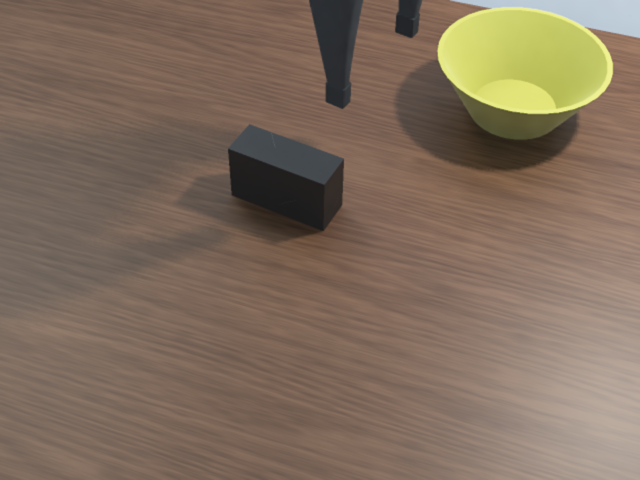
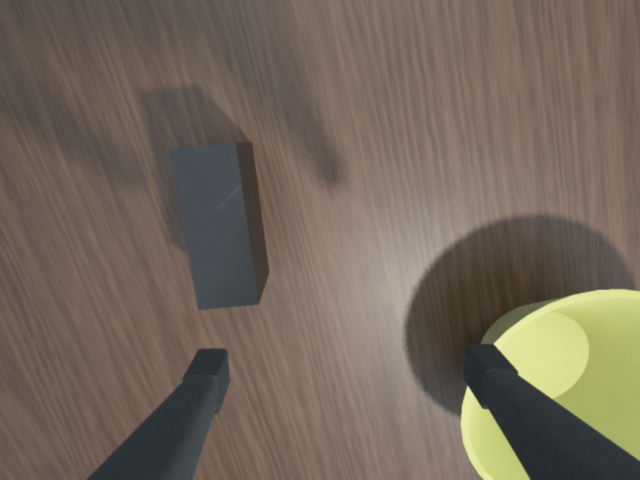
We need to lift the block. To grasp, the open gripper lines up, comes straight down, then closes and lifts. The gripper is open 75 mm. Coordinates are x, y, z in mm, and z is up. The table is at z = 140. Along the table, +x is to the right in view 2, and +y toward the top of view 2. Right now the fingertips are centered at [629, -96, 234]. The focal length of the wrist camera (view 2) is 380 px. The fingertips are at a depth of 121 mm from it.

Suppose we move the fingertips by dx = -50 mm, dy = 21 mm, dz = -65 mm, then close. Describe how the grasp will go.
It's held firmly, and lifts cleanly.

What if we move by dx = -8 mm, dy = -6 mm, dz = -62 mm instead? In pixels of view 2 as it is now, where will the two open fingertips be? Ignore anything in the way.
[240, 302] and [396, 300]

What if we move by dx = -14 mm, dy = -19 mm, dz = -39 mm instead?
[218, 353] and [392, 350]
